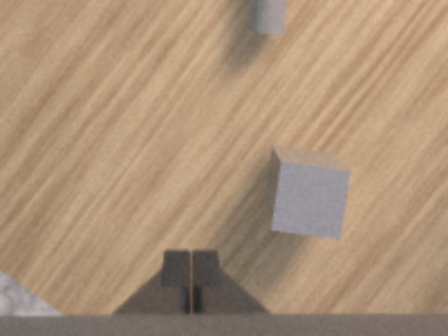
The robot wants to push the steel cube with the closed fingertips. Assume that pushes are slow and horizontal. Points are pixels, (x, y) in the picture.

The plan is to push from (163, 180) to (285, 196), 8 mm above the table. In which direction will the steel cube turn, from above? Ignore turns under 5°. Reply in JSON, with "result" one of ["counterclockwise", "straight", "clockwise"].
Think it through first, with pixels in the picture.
In the picture, it goes mostly right.
The center of mass is at (304, 190). Projected to the push's height, it's at (302, 185).
The push's line passes below the center of mass.
Pushing right, below the center of mass, turns it counterclockwise.
Answer: {"result": "counterclockwise"}
